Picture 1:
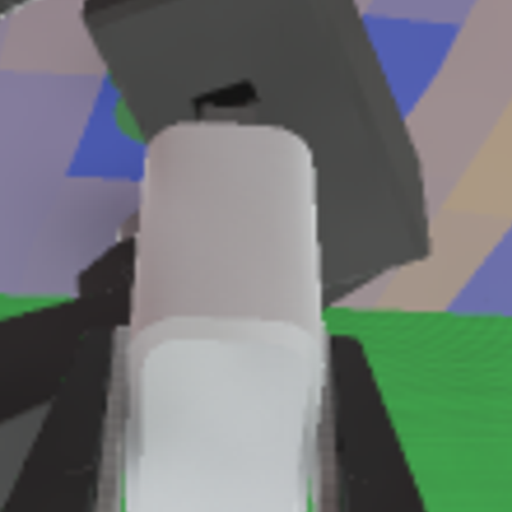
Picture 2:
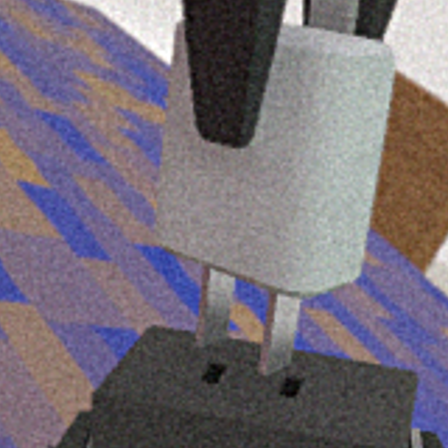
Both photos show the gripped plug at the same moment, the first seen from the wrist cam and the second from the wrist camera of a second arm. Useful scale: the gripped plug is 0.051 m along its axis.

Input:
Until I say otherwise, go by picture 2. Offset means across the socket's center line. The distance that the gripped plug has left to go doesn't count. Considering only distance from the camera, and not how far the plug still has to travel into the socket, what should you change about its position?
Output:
Move it farther from the camera
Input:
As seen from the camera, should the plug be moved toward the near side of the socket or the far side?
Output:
far
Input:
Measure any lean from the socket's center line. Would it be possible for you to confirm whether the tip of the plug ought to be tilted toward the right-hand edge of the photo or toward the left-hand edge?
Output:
It ought to be tilted toward the right-hand edge.
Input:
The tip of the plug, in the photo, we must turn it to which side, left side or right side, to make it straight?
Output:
right
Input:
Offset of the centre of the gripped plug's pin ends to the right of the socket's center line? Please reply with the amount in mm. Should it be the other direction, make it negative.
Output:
-1.9
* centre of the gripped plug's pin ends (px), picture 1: (225, 154)
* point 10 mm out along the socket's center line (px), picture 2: (257, 321)
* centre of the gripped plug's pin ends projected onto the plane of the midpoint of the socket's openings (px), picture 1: (226, 135)
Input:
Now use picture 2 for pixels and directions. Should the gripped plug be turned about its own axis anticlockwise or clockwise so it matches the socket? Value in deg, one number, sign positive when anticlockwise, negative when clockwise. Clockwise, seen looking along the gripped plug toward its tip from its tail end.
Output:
26
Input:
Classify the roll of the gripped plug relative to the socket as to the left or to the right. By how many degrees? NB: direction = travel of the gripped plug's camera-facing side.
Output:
left, 26°
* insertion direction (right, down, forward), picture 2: [-0.10, 0.86, 0.50]
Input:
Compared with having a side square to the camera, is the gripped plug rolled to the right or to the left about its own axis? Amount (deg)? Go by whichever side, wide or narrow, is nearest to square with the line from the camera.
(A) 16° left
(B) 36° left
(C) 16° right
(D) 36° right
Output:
B
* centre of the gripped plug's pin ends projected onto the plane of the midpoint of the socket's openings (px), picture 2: (239, 381)
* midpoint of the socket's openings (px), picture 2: (251, 378)
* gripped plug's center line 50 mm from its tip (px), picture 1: (220, 443)
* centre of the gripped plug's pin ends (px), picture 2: (242, 356)
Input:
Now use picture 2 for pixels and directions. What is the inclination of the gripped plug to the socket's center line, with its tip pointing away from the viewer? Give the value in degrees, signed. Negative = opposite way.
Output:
-1
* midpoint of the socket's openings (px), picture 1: (243, 141)
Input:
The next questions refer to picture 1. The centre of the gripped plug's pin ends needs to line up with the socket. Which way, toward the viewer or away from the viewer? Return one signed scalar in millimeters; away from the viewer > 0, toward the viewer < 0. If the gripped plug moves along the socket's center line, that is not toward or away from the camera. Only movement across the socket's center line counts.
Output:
0.8
